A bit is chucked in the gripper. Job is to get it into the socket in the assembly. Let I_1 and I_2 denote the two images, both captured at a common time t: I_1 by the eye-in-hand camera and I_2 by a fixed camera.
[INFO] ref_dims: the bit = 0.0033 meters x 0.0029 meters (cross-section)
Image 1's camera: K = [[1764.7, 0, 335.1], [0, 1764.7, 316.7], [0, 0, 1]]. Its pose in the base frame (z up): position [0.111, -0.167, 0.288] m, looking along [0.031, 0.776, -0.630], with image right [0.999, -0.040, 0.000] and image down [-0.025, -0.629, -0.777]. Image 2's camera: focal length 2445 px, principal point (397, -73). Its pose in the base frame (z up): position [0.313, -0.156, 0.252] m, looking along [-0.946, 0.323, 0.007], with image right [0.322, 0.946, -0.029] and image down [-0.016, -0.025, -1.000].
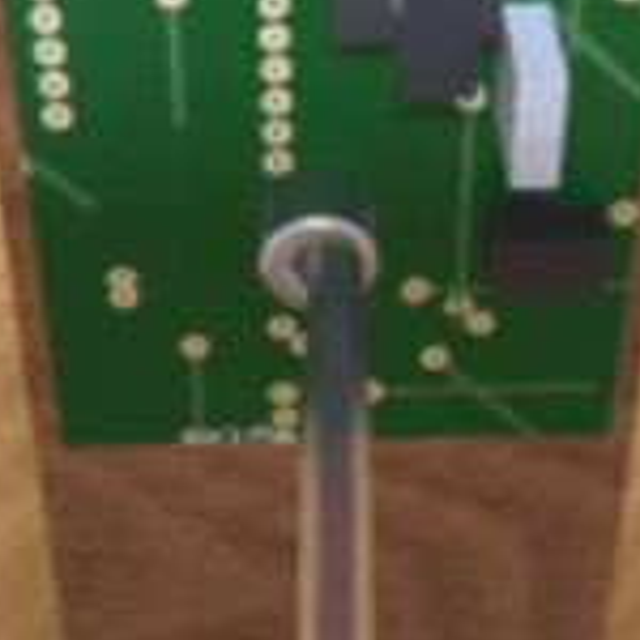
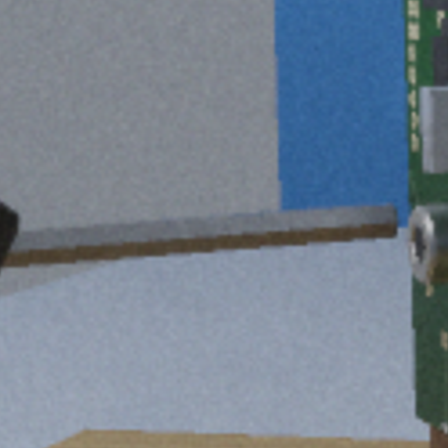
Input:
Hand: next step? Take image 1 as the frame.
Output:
Tilt the bit's tail end 2° to the right, pivoting on its tip. Shift the bit 1.0 mm to the left and 2.4 mm further from the camera. Then guide it straight in.

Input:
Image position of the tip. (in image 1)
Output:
(335, 260)

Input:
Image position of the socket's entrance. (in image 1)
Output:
(319, 269)

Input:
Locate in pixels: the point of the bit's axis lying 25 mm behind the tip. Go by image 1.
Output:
(335, 602)

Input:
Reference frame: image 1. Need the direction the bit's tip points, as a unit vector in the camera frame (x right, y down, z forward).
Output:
[0.00, -0.64, 0.77]

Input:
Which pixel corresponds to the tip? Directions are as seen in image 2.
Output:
(394, 220)

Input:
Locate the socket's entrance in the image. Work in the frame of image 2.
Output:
(418, 245)

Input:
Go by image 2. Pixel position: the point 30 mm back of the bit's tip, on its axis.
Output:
(45, 246)

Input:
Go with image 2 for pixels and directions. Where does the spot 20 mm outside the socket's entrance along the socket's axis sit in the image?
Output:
(193, 261)

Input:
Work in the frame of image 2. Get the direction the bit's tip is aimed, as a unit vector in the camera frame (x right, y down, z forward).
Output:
[0.96, -0.04, 0.28]

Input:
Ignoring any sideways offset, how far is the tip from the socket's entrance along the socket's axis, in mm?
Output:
2.4 mm

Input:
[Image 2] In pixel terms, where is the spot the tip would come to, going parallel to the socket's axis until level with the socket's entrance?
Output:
(420, 218)

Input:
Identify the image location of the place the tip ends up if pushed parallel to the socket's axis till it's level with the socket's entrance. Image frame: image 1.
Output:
(334, 235)

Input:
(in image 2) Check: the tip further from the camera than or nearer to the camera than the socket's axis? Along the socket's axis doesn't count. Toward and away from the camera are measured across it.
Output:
Nearer
